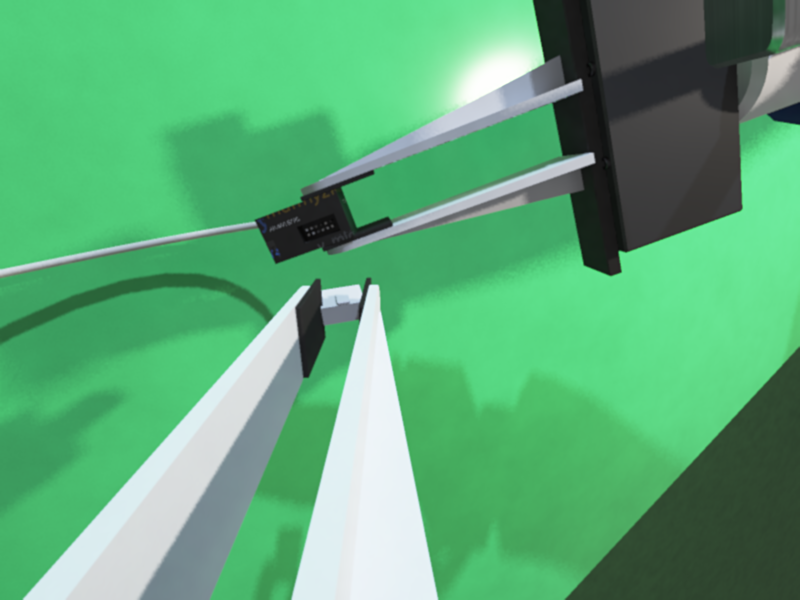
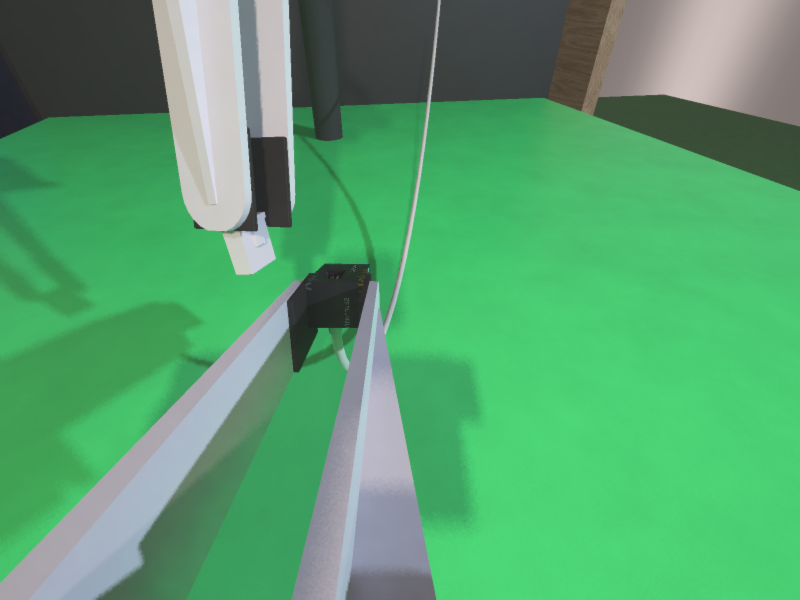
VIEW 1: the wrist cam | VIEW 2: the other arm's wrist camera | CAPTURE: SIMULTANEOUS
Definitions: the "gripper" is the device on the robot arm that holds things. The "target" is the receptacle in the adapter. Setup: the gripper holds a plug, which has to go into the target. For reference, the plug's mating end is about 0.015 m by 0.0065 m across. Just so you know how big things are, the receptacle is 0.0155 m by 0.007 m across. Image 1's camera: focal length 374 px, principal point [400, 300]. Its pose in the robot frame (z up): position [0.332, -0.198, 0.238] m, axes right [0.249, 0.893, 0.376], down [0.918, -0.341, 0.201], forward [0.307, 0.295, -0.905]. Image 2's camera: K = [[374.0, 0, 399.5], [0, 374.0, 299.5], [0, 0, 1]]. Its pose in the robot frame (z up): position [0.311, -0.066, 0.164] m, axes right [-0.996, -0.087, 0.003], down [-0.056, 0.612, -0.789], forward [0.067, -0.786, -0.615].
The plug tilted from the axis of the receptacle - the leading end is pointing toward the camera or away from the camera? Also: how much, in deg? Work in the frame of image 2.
away, 7°
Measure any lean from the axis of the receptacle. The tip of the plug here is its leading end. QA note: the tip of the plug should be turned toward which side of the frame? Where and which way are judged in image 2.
Left
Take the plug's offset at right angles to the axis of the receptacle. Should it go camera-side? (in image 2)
Yes.
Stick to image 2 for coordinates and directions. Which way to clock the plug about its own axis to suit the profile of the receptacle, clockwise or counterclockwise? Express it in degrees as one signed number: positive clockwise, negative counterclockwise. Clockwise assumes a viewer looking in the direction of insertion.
-14
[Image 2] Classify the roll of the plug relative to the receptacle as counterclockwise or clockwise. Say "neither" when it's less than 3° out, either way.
clockwise
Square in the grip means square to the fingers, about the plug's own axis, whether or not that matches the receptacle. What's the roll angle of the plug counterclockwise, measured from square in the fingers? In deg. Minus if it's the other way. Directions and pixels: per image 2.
4
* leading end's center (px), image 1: [341, 294]
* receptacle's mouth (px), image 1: [318, 228]
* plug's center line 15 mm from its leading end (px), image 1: [344, 310]
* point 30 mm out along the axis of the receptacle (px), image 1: [299, 243]
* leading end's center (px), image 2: [257, 267]
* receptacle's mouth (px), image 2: [333, 274]
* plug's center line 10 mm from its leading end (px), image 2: [248, 240]
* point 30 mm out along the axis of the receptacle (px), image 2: [330, 185]
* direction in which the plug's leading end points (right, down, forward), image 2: [0.13, 0.90, 0.42]
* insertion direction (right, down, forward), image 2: [-0.02, 0.96, 0.26]
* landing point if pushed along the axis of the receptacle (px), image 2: [257, 272]
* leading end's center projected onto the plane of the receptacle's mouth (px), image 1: [342, 293]
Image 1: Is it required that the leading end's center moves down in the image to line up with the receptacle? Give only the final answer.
no
